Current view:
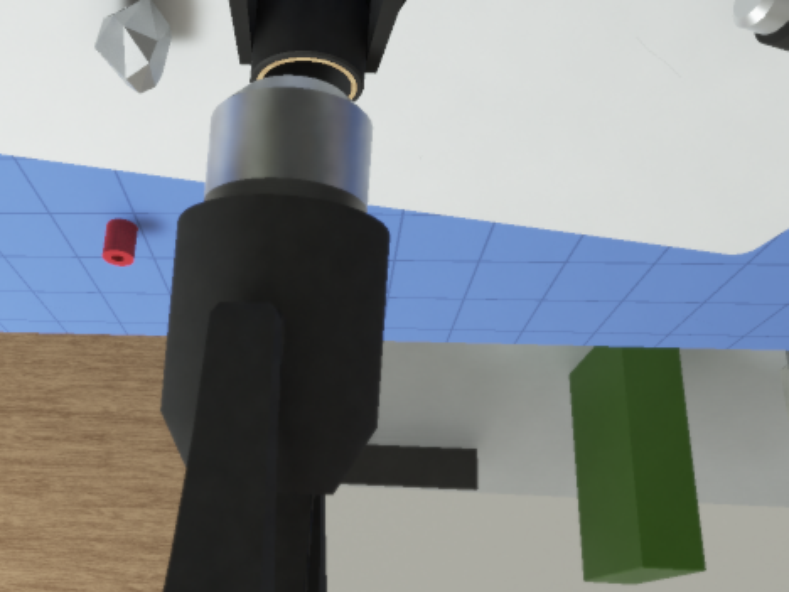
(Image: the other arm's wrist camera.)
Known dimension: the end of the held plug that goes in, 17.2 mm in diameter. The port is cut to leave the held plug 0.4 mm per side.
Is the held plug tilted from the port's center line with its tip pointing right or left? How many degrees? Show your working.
Tip at (293, 105)
20 mm back along its center line: (278, 289)
If it were straight, that would be at (277, 287)
The difference has a component of 1.7 px right
At about 9.62 px/mm, that's 1.7 / 9.62 = 0.2 mm
Its back end leans asin(0.2 / 20) = 1° that way, so its tip points left
Final answer: Left, 1°
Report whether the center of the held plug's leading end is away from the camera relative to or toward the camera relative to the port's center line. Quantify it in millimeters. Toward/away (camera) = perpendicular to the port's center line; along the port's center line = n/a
Toward, 62.2 mm
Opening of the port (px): (306, 87)
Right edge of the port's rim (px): (351, 90)
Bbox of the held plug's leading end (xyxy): [237, 75, 349, 131]
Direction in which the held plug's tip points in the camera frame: [0.08, -0.99, 0.08]
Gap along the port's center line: 38.6 mm
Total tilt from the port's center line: 2°
